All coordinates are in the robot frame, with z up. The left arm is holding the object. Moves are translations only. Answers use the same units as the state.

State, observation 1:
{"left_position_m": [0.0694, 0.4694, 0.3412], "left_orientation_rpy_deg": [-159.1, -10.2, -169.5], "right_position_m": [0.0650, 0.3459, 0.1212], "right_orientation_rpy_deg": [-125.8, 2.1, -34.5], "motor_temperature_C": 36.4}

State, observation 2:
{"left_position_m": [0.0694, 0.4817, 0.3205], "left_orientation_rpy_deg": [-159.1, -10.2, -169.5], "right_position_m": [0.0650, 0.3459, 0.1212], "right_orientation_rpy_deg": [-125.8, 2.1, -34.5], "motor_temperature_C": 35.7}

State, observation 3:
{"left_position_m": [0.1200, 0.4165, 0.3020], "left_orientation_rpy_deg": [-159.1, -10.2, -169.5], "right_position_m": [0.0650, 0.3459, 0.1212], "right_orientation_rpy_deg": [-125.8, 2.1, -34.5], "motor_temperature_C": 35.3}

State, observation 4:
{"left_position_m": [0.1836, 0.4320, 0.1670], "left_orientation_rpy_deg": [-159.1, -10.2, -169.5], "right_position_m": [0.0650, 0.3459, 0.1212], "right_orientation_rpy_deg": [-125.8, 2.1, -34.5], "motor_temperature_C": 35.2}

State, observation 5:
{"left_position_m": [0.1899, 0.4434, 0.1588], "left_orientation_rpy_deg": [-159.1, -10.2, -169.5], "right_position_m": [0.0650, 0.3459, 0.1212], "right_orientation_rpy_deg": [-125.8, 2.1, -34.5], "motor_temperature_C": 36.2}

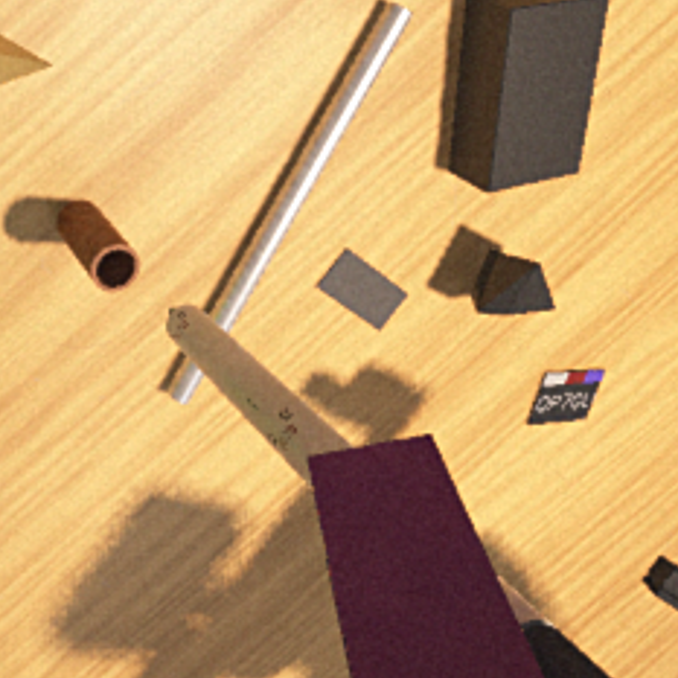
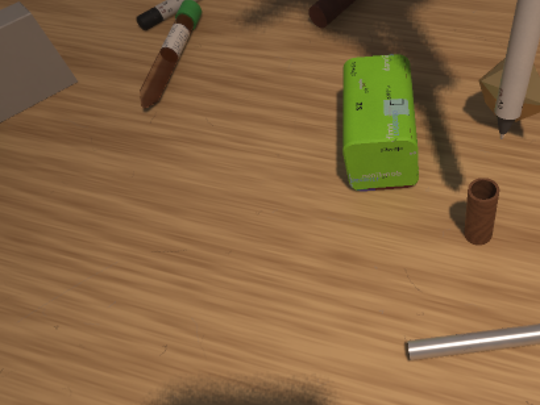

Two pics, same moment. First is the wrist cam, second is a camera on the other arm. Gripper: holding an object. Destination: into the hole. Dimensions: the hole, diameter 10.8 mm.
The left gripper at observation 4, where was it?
[0.1836, 0.4320, 0.1670]
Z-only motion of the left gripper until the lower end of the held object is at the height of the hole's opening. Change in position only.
[0.0000, 0.0000, -0.0302]
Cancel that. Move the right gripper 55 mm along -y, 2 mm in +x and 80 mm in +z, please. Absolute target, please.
[0.0670, 0.2909, 0.2012]
